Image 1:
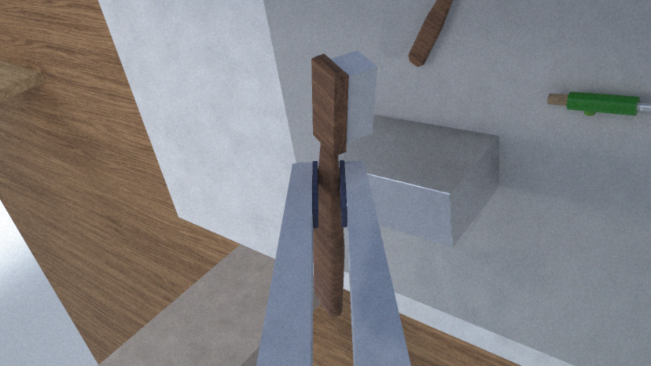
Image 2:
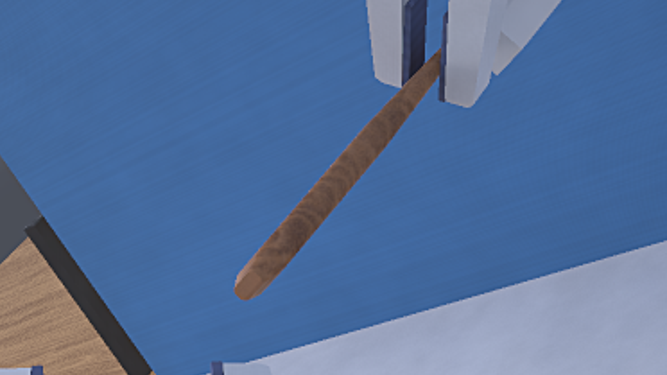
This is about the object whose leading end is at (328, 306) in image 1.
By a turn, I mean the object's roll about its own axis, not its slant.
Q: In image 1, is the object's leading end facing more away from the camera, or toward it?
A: Away
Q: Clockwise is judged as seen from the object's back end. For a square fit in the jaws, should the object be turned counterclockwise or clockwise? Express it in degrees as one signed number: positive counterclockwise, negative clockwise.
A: -30.1
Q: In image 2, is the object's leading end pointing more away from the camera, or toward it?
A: Toward
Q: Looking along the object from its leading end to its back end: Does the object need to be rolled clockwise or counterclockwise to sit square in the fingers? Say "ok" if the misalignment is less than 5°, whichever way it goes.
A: Counterclockwise
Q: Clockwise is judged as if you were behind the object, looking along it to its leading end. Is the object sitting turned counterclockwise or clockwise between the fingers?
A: Counterclockwise
